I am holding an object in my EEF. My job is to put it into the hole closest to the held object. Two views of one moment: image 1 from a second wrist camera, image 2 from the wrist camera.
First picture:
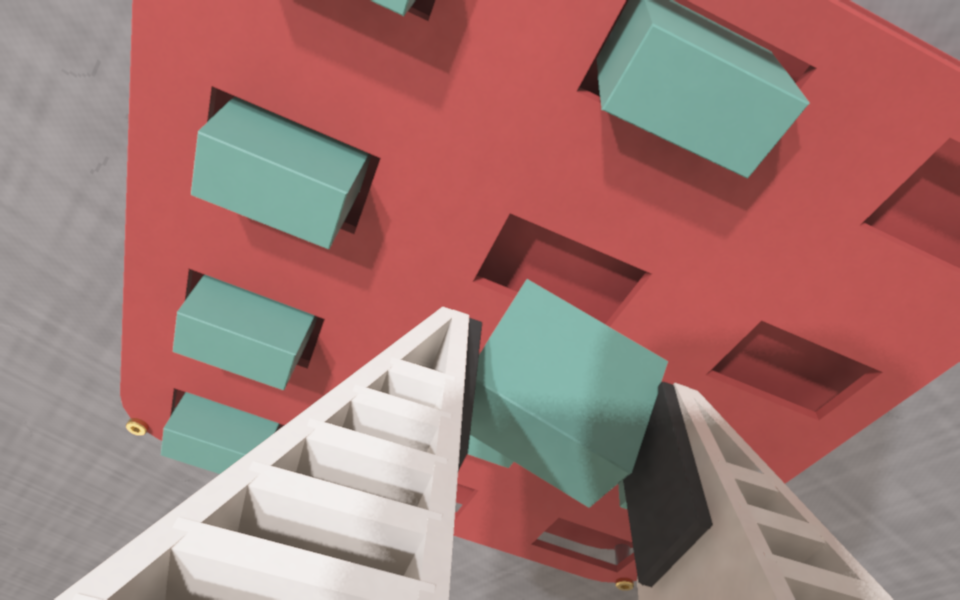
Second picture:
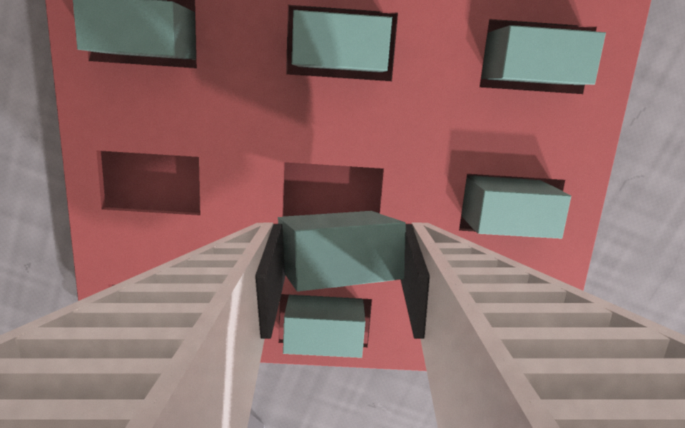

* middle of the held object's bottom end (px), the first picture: (580, 341)
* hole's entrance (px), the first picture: (560, 277)
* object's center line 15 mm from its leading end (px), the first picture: (546, 410)
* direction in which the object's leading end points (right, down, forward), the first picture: [0.43, -0.62, 0.66]
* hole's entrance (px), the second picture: (332, 194)
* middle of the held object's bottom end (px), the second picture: (326, 238)
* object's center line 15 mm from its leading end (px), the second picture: (344, 250)
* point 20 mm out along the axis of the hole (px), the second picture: (331, 213)
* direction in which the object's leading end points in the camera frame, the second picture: [-0.30, -0.12, 0.95]
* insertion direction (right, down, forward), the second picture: [-0.01, -0.28, 0.96]
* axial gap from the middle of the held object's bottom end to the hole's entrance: 22.9 mm
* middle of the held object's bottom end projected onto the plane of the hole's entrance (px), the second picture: (328, 213)
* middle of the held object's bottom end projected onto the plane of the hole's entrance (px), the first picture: (578, 257)

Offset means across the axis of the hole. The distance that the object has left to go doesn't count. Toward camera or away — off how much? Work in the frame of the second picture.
5.9 mm away from the camera.

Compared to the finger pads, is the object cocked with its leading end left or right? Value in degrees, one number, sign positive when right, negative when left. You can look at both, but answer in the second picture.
-17

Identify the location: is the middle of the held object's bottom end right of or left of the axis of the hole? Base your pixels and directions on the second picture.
left

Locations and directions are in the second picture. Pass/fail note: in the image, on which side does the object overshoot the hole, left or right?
Left

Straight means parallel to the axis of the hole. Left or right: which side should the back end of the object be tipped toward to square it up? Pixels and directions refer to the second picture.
Left

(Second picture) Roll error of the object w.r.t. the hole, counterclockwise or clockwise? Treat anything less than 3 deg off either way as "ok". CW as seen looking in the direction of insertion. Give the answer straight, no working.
counterclockwise

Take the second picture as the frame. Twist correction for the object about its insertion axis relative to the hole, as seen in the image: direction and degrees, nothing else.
clockwise 4°

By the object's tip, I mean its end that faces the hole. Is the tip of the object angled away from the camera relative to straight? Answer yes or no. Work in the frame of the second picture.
yes

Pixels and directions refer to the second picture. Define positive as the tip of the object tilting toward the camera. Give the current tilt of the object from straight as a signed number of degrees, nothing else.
-10

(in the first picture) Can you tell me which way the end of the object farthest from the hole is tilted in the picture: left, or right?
Left

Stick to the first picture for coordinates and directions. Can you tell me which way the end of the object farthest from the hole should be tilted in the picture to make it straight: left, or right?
Right
